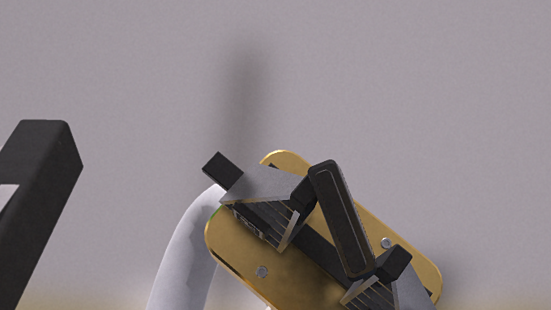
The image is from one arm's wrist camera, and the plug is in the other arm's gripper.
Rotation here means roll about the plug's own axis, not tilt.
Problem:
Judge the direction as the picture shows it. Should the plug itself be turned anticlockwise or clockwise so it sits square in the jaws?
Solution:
Anticlockwise
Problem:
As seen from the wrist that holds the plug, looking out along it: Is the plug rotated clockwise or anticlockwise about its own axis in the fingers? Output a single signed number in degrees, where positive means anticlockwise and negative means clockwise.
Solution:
30
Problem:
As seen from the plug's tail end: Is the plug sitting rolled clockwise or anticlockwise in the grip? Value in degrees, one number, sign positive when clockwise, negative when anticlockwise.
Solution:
-30
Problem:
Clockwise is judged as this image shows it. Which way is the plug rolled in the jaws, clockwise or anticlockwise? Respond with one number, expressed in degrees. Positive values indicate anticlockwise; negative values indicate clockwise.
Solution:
-30
